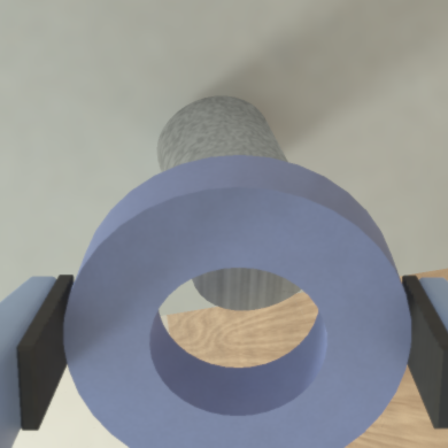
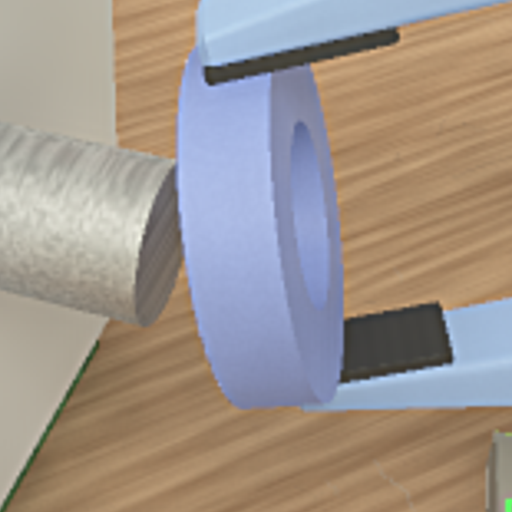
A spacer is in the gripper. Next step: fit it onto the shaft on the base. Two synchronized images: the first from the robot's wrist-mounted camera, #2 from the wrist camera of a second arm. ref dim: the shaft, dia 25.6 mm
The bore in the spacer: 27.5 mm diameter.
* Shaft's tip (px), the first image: [260, 259]
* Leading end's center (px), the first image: [238, 300]
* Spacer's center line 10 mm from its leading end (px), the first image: [238, 336]
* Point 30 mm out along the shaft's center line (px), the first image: [313, 390]
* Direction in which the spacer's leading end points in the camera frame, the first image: [-0.03, -0.36, 0.93]
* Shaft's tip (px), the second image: [164, 244]
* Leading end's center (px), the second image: [227, 225]
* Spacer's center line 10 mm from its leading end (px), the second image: [295, 217]
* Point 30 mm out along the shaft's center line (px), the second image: [360, 291]
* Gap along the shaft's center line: 10 mm
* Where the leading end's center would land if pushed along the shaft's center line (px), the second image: [165, 210]
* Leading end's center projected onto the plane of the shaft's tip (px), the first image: [225, 263]
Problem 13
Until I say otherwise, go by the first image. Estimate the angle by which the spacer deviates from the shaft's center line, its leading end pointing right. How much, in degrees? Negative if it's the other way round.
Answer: +10
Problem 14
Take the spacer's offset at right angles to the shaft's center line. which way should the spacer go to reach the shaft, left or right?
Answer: right
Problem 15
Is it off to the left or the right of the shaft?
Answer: left
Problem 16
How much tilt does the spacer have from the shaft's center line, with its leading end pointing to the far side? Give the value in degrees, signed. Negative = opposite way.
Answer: +16
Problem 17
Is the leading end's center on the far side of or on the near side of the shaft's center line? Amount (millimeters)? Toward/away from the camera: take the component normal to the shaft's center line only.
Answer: Near side, 2 mm
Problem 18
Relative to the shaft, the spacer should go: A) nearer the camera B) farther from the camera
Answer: B
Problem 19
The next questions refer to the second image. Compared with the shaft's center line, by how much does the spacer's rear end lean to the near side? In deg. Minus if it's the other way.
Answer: +1
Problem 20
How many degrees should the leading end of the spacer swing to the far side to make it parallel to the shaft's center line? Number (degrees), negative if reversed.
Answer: -1
